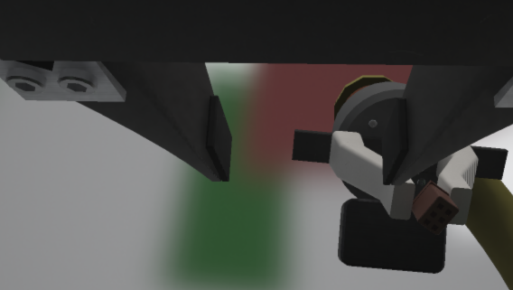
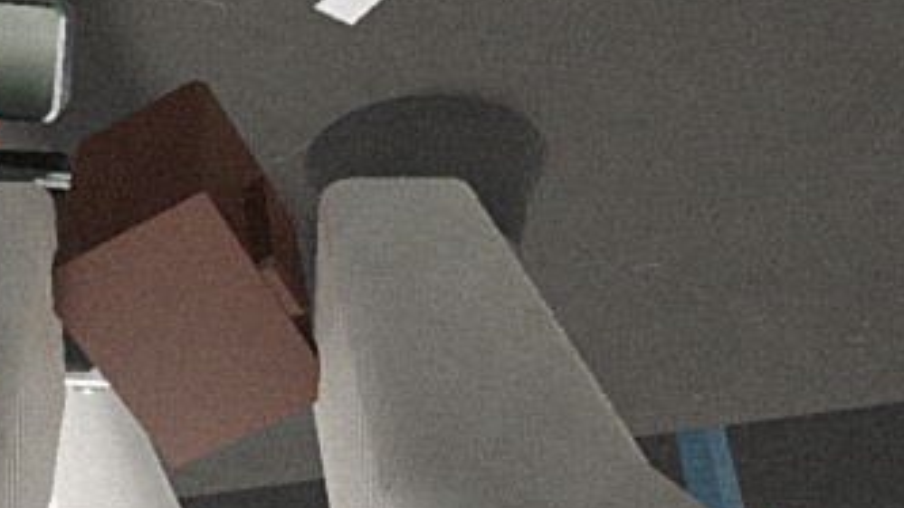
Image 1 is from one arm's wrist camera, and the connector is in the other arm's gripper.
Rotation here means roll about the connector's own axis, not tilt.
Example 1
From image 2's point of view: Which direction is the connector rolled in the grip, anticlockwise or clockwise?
Anticlockwise
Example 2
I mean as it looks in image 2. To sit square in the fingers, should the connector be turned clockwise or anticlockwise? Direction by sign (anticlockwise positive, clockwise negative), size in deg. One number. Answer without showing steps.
-30
